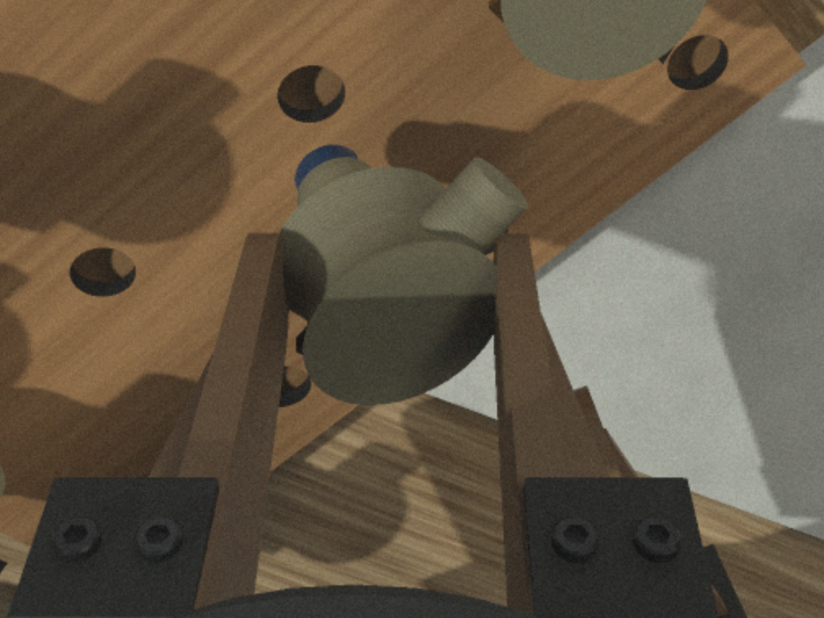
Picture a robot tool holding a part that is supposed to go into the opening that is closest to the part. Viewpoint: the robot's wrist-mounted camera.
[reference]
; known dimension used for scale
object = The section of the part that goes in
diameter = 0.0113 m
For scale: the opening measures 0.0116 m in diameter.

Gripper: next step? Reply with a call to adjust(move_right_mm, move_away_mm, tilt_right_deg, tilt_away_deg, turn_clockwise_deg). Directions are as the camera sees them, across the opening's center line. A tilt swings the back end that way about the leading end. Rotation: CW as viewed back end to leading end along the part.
adjust(-0.2, -7.5, -11, -3, 0)
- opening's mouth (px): [311, 94]
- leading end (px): [326, 171]
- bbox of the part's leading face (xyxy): [295, 144, 357, 197]
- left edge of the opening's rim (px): [277, 100]
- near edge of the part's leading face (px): [322, 146]
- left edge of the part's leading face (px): [295, 181]
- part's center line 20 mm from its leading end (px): [366, 247]
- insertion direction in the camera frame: [-0.18, -0.54, 0.82]
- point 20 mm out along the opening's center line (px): [324, 163]
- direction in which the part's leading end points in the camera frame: [-0.37, -0.53, 0.76]
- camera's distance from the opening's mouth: 20.2 cm
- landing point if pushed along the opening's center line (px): [319, 130]
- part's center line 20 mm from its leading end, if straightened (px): [341, 249]
